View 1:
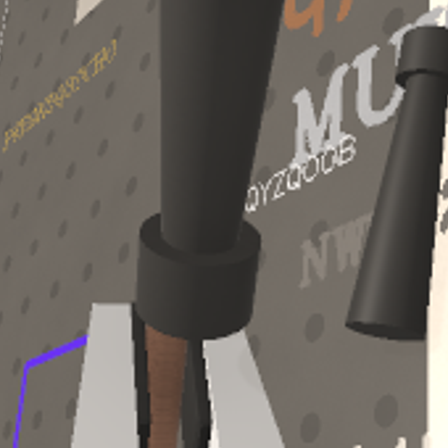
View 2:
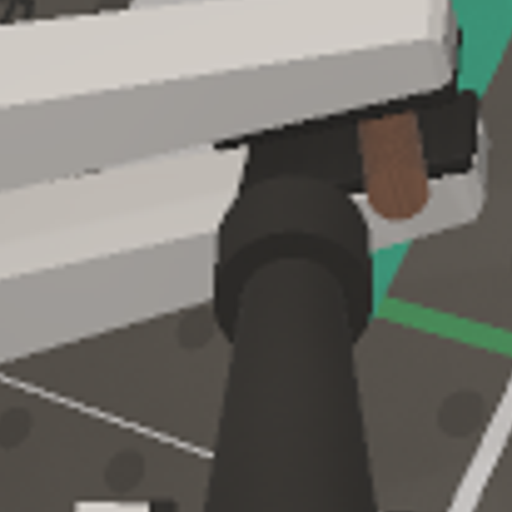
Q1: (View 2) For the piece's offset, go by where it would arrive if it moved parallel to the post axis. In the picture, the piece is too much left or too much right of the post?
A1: Too much left
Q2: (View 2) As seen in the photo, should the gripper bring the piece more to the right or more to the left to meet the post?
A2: It should bring it more to the right.
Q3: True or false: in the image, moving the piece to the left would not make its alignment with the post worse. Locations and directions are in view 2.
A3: False
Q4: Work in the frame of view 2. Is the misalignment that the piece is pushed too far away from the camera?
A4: Yes
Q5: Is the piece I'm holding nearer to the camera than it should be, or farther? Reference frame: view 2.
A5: It's farther than it should be.
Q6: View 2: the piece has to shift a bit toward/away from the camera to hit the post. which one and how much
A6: toward, 3 mm
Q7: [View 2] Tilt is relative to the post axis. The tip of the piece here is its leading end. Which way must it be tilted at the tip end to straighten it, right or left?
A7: left
